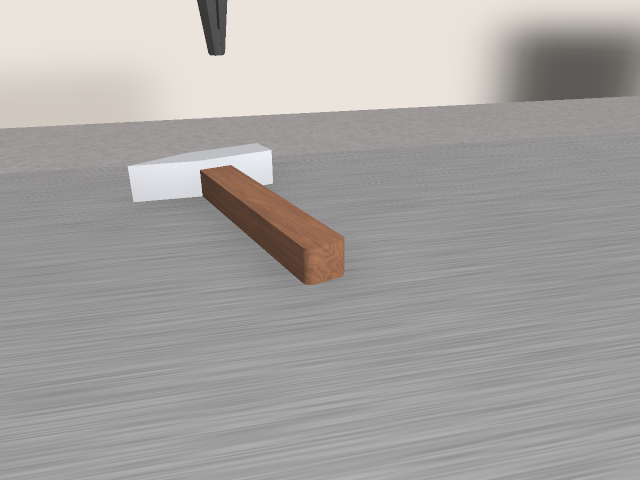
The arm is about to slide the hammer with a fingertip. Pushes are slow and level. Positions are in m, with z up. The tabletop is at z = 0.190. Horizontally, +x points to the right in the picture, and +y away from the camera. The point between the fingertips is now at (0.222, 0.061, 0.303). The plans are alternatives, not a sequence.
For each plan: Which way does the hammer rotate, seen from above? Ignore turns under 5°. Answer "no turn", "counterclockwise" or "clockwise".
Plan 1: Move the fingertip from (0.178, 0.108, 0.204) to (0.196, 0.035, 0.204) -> counterclockwise
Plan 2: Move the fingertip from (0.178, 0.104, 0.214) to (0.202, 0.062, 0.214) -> counterclockwise
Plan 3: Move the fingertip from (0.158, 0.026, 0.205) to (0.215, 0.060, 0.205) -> no turn
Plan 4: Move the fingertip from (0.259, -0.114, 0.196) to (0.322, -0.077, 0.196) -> counterclockwise
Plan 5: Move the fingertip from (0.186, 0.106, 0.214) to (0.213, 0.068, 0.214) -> no turn
